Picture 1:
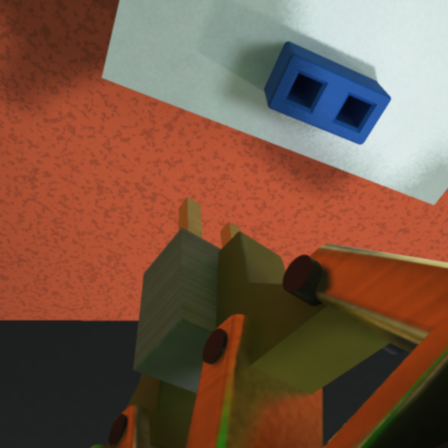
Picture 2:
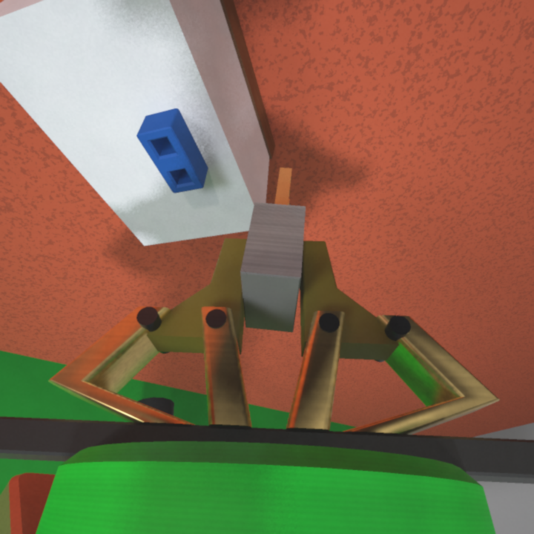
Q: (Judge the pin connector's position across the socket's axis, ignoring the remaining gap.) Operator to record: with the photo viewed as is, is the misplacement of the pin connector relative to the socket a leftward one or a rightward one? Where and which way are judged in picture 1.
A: Leftward
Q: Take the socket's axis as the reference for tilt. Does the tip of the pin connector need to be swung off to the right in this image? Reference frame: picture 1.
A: Yes.
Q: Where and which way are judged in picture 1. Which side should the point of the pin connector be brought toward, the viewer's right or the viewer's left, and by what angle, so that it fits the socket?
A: The viewer's right, 4°
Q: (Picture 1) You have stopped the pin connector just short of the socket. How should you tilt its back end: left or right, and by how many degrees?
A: Left, 4°
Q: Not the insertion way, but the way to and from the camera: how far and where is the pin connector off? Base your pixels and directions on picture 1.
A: 20 mm too far from the camera
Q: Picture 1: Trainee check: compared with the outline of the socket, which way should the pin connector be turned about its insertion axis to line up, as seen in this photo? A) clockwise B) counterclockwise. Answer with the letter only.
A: B
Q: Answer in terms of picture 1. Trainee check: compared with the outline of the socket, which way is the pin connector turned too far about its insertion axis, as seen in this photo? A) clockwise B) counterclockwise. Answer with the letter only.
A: A
